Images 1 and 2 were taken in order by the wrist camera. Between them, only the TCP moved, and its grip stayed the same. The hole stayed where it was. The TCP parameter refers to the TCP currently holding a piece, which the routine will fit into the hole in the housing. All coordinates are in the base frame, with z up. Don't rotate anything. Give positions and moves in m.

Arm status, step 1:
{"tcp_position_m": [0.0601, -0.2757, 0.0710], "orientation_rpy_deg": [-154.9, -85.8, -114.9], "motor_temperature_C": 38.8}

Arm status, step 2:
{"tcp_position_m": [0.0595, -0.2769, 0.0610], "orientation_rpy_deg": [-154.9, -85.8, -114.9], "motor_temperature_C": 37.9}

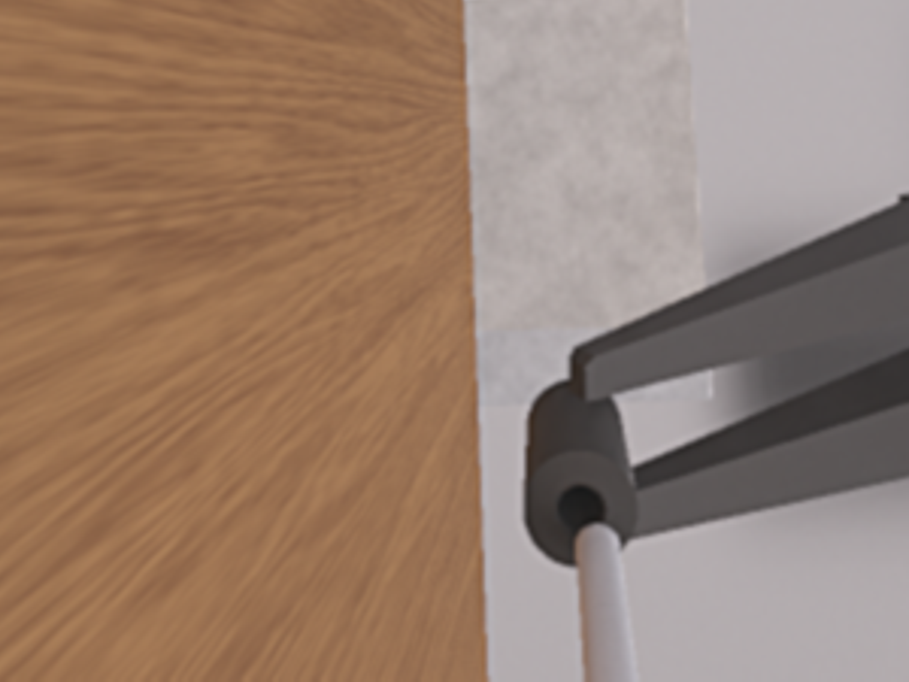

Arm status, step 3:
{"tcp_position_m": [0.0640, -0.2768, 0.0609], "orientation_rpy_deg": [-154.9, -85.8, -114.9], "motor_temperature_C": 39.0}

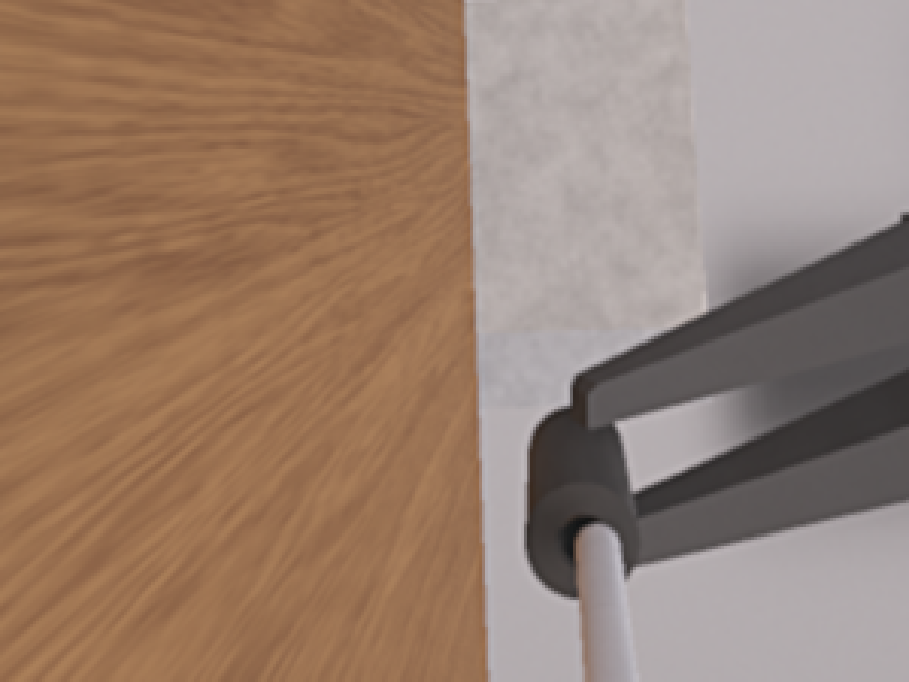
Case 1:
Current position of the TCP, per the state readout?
[0.0640, -0.2768, 0.0609]
